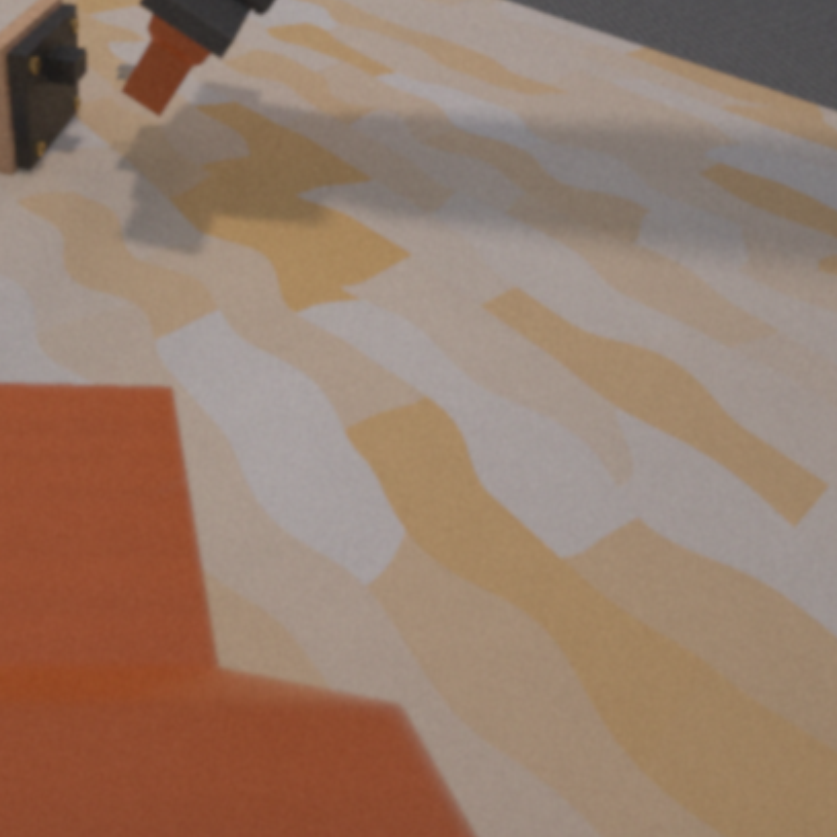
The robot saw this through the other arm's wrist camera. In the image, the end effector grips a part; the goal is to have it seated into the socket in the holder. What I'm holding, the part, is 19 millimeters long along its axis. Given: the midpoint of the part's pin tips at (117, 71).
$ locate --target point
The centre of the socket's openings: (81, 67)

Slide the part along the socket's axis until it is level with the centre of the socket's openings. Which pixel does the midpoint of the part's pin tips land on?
(85, 66)

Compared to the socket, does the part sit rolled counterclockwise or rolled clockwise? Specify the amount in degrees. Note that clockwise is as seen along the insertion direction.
Can't tell exactly from this view: somewhere between 24 degrees clockwise and 28 degrees counterclockwise. I'd look again from closer, or from another side.

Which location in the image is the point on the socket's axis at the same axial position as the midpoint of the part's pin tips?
(113, 72)

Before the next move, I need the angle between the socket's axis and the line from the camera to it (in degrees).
71

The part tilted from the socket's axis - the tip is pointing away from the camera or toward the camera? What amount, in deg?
Can't tell exactly from this view: probably between 13 degrees toward and 16 degrees away. I'd look again from closer, or from another side.

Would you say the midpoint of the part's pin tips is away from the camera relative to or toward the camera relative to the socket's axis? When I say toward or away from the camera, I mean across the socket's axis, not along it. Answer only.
away

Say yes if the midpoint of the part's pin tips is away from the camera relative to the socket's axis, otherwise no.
yes

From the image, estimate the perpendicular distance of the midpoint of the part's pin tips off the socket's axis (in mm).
4
